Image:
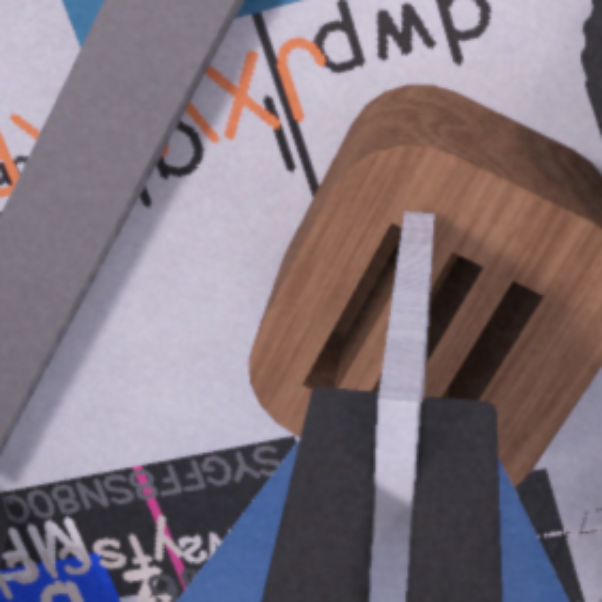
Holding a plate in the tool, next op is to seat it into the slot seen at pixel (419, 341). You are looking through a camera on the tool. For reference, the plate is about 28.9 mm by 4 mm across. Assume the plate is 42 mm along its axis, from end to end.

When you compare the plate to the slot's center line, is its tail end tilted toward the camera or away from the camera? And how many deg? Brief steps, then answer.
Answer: If it were straight, the plate would be seen about 31° from end-on
It's seen about 31° from end-on
Its tail end leans 31 - 31 = 0°
Answer: 0°

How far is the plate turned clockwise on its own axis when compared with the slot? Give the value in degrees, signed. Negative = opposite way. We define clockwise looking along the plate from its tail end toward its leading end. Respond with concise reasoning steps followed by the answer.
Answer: Across its leading end, its midline runs from (400, 304) to (428, 306)
Matched to the slot, that would run from (401, 299) to (427, 311)
So it's rolled about 24° counterclockwise
Answer: -24

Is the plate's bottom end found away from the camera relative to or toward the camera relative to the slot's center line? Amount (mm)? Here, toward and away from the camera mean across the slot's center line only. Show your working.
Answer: Leading end at (414, 305), slot at (419, 341)
Gap along the axis ≈ 0.7 mm
Pushed straight in, it lands at (414, 302)
Its miss has a component of 38.6 px toward the camera
Scale that way ≈ 6.19 px/mm
Offset = 38.6 / 6.19 = 6.2 mm
Answer: toward, 6.2 mm

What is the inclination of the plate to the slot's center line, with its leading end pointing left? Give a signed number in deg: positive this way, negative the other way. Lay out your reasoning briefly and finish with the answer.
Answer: Leading end at (414, 305)
30 mm back along its center line: (400, 444)
If it were straight, that would be at (401, 442)
The difference has a component of 1.0 px left
At about 8.88 px/mm, that's 1.0 / 8.88 = 0.1 mm
Its tail end leans asin(0.1 / 30) = 0° that way
Answer: 0

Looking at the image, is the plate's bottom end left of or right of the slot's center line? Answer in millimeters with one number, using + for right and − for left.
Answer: -1.2

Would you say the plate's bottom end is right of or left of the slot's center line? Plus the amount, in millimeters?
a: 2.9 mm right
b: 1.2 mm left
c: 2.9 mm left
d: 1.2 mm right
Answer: b

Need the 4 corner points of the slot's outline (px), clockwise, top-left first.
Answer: (452, 251), (484, 267), (389, 426), (359, 412)

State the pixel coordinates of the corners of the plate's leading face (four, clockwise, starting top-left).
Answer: (404, 210), (434, 213), (423, 393), (395, 391)

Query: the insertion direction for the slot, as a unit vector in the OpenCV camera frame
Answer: [0.10, -0.31, 0.94]

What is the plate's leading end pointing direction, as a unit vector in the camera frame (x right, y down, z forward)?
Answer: [0.10, -0.33, 0.94]

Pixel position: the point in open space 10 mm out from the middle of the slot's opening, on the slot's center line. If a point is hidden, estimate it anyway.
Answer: (416, 383)

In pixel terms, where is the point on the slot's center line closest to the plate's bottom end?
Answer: (419, 344)
